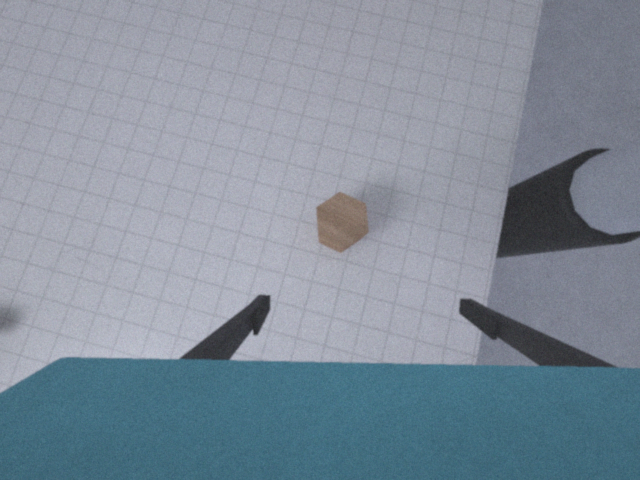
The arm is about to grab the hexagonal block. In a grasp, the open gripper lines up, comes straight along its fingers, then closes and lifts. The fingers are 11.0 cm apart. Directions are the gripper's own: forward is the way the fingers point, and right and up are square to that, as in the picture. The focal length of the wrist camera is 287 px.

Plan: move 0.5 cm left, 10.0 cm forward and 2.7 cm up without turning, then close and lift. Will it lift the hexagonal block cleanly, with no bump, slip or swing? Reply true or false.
true

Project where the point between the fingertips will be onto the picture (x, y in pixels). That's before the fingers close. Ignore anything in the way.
(344, 238)
